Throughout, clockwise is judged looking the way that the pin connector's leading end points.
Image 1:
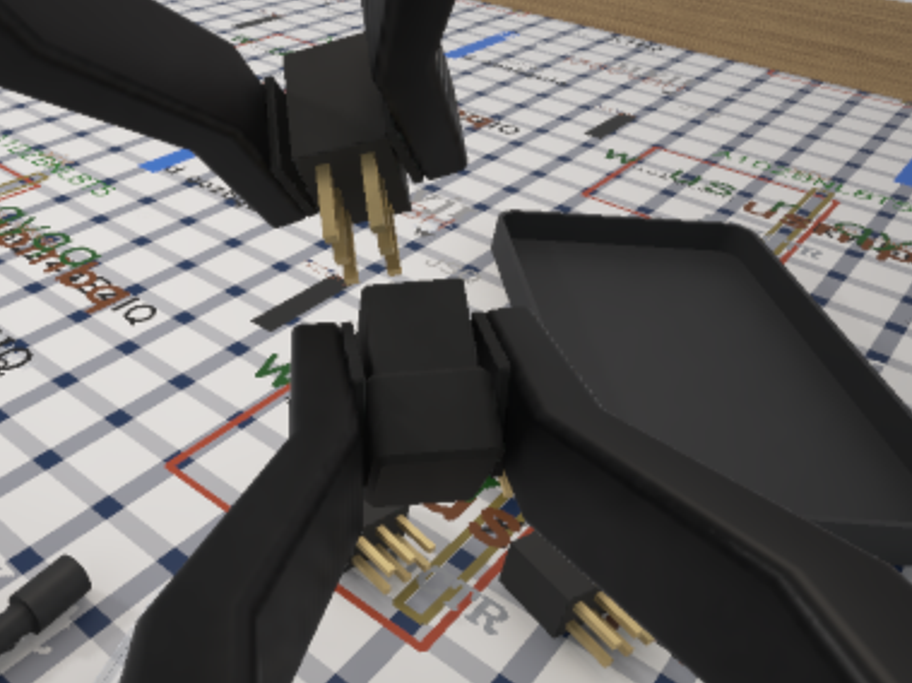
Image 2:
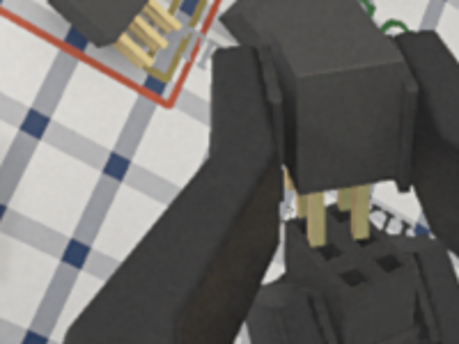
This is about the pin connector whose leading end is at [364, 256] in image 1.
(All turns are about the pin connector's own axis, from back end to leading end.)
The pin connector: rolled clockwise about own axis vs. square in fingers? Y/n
No
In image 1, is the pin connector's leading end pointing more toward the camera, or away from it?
Toward
